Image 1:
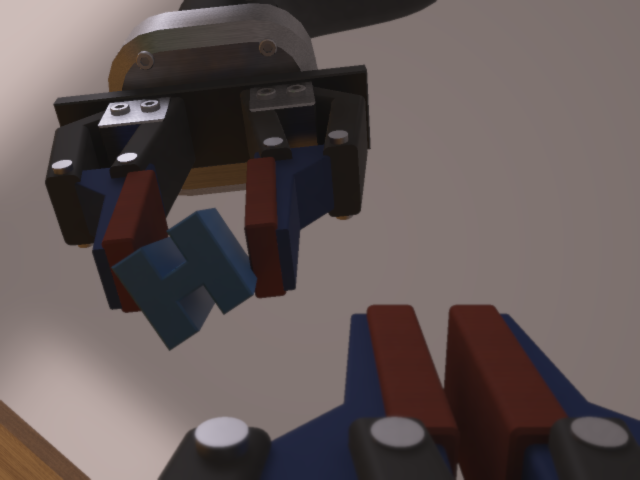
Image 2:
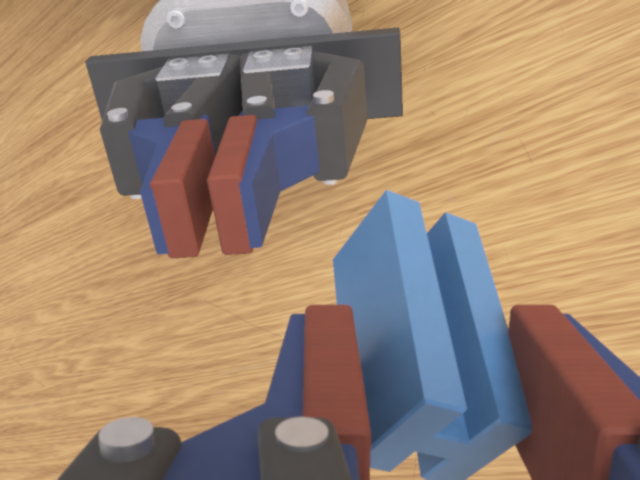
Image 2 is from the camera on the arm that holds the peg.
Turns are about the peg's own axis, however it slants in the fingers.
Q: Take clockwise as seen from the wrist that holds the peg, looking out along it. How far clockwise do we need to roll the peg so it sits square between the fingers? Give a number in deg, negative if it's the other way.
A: -27

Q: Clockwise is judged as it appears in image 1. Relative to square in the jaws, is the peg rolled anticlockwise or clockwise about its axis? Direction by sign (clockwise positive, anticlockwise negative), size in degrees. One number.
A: -27

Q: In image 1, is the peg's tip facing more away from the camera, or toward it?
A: Toward

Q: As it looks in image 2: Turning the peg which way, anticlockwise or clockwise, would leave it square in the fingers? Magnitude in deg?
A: 27° anticlockwise

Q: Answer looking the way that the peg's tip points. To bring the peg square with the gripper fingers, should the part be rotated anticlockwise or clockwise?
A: Anticlockwise
